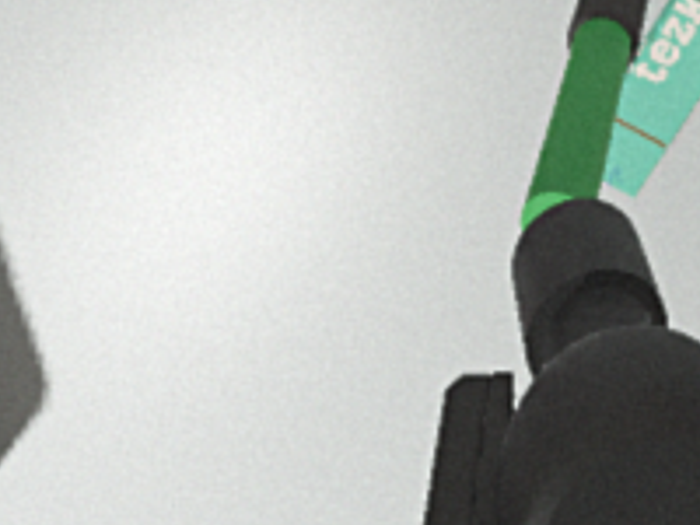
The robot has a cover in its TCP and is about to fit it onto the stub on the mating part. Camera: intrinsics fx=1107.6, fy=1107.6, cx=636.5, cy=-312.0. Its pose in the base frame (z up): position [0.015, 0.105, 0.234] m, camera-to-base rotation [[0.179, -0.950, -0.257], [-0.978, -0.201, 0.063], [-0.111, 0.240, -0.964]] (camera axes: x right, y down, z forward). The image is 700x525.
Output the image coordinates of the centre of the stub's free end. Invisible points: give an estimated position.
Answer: [556, 224]
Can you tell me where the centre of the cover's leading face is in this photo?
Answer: [576, 258]
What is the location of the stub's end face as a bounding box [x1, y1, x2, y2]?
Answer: [519, 193, 592, 255]
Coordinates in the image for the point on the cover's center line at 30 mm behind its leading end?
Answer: [627, 450]
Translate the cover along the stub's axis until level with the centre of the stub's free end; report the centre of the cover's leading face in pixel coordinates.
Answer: [582, 229]
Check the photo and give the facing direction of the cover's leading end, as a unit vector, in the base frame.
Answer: [-0.19, 0.29, -0.94]
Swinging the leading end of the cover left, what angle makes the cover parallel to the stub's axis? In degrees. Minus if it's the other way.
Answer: -17
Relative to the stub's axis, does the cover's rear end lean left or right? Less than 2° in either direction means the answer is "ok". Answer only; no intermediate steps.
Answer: Right
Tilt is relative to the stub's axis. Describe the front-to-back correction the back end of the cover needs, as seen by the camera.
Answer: Leaning away from the camera
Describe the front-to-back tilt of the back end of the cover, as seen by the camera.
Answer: Leaning toward the camera
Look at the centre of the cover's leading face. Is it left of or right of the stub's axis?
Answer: Right
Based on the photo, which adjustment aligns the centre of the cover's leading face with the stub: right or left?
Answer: Left
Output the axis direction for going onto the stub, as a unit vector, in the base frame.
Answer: [0.00, 0.00, -1.00]
